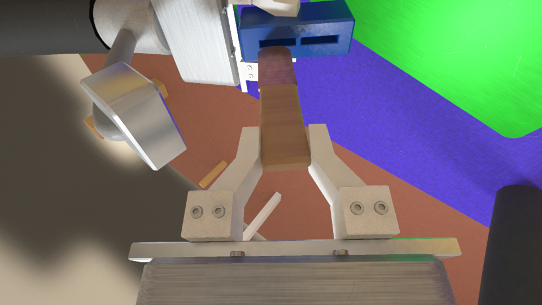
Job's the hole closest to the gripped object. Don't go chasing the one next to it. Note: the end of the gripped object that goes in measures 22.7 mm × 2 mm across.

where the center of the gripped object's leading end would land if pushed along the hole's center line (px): (273, 45)
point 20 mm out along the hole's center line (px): (278, 58)
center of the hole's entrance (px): (277, 43)
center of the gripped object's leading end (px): (273, 46)
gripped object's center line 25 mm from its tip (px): (275, 64)
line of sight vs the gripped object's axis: 25°
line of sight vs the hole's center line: 27°
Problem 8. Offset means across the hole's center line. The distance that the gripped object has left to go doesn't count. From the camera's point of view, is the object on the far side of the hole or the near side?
The far side
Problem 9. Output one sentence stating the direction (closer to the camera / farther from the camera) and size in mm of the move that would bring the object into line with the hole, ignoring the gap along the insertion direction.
Move it 2 mm closer to the camera.
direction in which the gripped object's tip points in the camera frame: [-0.04, -0.75, 0.66]
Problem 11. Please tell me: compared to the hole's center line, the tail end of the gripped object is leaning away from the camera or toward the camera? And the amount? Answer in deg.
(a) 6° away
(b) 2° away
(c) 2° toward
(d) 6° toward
c
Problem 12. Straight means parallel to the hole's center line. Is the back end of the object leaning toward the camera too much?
Yes
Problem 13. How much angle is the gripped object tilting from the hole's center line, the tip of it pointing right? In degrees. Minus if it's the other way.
-2
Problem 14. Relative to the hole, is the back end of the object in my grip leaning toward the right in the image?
Yes
